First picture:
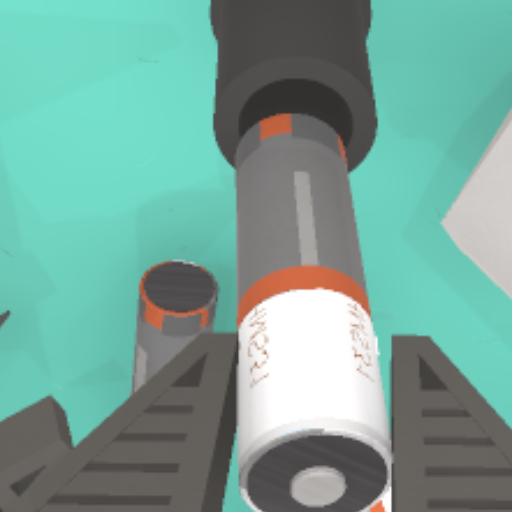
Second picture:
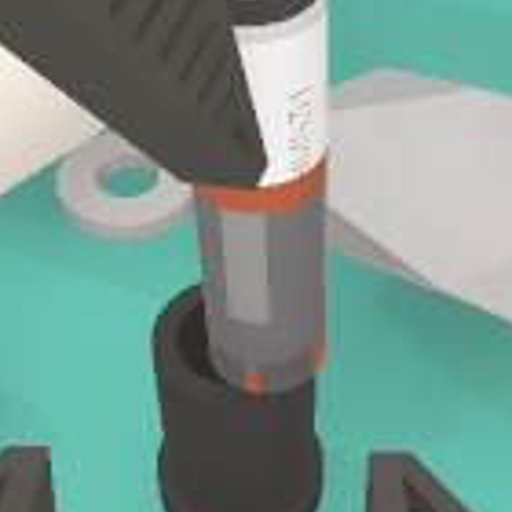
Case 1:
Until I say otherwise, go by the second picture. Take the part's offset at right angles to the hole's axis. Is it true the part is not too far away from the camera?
Yes

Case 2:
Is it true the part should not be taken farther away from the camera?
No

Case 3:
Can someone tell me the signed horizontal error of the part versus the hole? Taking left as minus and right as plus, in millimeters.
+5.2 mm

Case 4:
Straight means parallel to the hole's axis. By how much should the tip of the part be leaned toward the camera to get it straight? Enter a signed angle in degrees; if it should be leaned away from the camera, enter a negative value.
-2.3°

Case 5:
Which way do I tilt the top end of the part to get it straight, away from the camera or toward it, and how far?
Toward the camera, 2.3 degrees

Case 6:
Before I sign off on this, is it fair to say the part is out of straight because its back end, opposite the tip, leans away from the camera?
Yes
